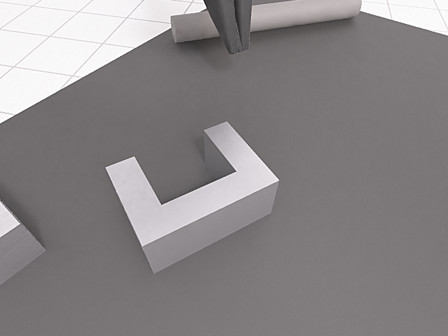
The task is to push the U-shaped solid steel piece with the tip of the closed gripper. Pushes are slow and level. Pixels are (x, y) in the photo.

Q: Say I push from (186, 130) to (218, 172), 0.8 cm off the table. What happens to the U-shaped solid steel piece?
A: It slides, and turns clockwise by about 15° (seen from above).
